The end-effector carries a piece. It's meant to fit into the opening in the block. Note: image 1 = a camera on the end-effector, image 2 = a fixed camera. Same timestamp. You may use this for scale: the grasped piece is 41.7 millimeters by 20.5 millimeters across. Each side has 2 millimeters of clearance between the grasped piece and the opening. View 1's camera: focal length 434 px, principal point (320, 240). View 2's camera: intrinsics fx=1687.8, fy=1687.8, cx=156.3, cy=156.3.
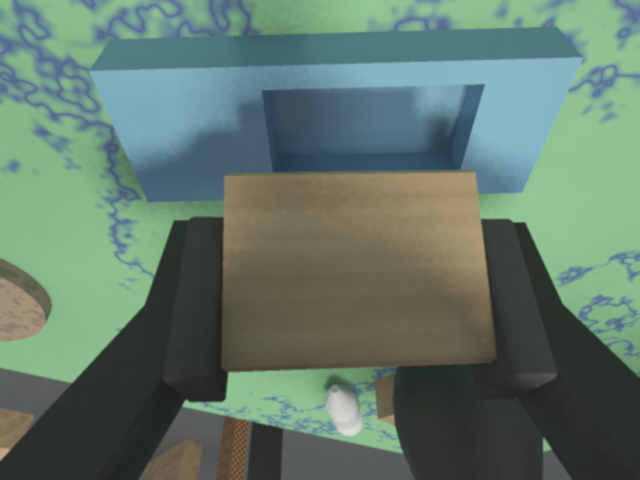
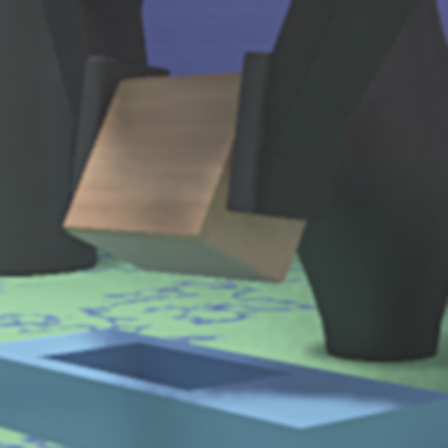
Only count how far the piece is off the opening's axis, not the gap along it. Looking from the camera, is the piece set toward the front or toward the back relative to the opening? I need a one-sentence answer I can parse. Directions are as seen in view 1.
It is set toward the front.

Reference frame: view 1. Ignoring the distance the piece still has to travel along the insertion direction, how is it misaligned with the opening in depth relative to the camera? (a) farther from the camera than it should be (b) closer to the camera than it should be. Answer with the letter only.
b

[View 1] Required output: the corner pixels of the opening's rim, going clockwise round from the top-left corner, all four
(261, 90), (485, 84), (458, 175), (273, 180)

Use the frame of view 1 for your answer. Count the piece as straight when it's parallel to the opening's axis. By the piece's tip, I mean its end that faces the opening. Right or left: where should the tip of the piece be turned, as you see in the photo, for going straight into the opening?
left

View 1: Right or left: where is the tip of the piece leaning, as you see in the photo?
right

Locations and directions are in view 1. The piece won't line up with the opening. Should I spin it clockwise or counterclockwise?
Spin it 3° counterclockwise.

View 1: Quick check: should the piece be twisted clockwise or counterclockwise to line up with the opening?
counterclockwise

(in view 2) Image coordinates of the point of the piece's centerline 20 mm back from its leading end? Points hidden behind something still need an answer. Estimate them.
(206, 155)

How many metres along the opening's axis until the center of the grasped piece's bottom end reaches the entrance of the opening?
0.0207 m

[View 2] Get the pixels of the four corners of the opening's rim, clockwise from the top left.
(36, 356), (138, 341), (294, 373), (187, 391)

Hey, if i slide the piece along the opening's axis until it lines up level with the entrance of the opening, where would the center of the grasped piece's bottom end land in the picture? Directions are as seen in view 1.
(340, 126)

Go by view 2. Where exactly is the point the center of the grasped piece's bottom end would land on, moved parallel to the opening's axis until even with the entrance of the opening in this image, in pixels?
(170, 371)

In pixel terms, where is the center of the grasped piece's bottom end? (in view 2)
(168, 257)

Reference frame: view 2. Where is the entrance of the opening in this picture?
(161, 364)

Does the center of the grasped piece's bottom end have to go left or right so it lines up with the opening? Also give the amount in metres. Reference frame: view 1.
0.0061 m right

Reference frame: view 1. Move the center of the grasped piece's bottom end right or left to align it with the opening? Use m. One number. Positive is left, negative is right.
-0.0061

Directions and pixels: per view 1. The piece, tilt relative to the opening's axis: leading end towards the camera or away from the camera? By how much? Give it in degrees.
28° towards

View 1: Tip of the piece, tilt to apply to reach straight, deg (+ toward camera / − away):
-28°

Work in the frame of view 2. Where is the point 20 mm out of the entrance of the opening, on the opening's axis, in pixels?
(159, 256)

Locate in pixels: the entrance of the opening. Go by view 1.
(369, 136)

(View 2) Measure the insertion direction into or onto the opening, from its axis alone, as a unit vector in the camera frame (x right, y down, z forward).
[0.02, 1.00, 0.06]

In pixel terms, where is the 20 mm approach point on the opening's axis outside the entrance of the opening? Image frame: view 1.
(378, 198)

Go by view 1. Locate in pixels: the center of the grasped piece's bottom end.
(345, 190)

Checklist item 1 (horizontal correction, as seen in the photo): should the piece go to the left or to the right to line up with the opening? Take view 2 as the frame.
Left

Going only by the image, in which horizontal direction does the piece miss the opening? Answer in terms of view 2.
Rightward

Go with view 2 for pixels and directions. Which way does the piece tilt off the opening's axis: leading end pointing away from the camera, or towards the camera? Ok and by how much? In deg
19° towards

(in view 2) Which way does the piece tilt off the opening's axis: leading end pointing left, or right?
left

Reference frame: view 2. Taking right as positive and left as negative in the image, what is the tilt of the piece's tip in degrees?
-21°
